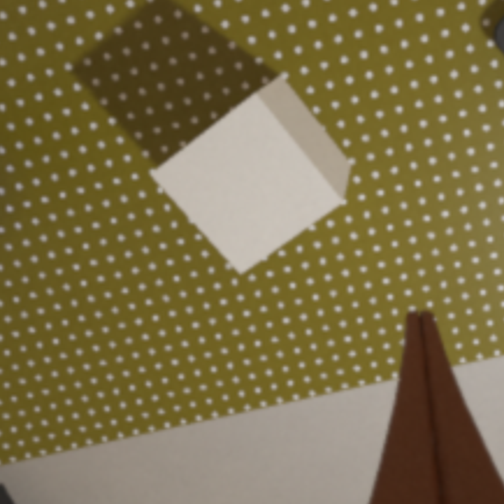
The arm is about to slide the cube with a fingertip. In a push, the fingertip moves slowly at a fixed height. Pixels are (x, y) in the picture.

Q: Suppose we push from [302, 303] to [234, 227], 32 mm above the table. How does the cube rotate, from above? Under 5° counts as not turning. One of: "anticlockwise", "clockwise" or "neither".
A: clockwise
